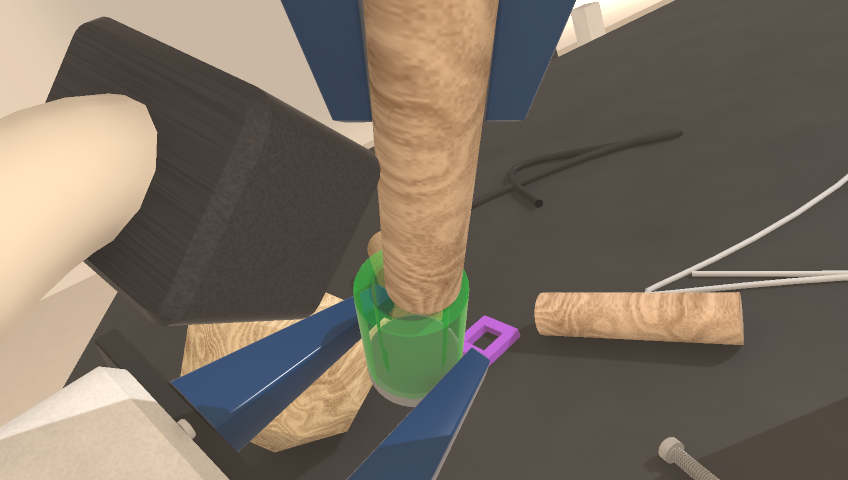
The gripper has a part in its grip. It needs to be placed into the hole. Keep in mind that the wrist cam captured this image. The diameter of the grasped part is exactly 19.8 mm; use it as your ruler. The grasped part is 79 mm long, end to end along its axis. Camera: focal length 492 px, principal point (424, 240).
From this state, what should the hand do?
Tilt the part's back end 2.2° away from the camera, pivoting on its tip. Shift the part 3.2 mm left. Then slide it straight in.
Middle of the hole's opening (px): (411, 285)
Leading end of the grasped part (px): (423, 281)
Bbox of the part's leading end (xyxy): [385, 251, 461, 313]
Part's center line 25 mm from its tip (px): (424, 215)
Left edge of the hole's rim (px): (371, 286)
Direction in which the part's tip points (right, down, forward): [-0.02, 0.64, 0.77]
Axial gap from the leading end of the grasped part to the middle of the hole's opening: 1.6 mm
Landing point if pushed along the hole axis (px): (423, 284)
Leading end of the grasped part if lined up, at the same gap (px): (410, 281)
